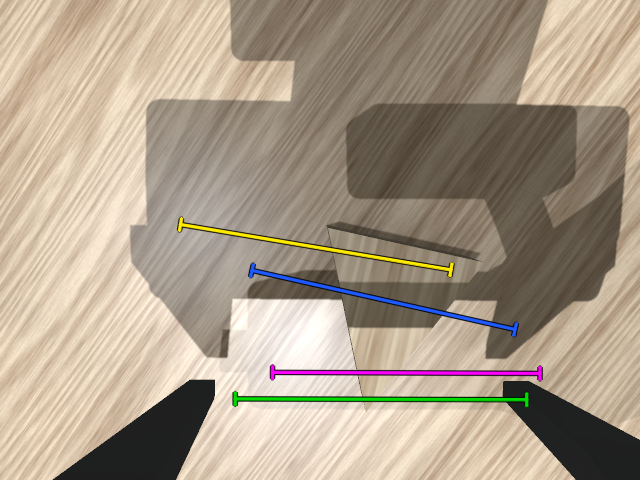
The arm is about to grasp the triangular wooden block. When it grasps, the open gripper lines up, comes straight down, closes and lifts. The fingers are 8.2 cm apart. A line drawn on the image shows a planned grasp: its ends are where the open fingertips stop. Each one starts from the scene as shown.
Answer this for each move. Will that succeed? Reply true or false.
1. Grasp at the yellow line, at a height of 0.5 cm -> false
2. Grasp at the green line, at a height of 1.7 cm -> false
